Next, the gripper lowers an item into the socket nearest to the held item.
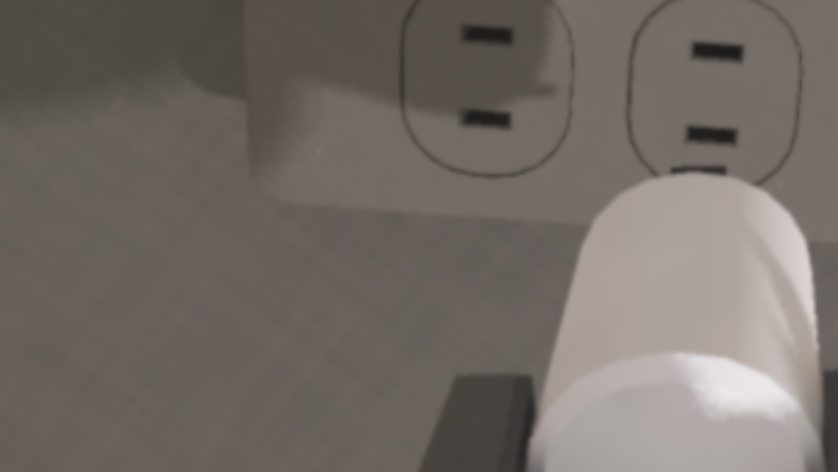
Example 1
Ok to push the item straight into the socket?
No. Turn the item 5° clockwise, as seen from its rear end. Then guide it straight in.
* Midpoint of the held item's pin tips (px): (700, 222)
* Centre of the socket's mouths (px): (713, 94)
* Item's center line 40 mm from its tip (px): (685, 401)
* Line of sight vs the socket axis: 20°
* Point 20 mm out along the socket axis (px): (707, 147)
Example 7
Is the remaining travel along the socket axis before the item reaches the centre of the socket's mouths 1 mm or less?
No
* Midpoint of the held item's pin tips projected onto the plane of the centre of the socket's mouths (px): (715, 94)
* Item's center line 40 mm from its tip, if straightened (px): (679, 412)
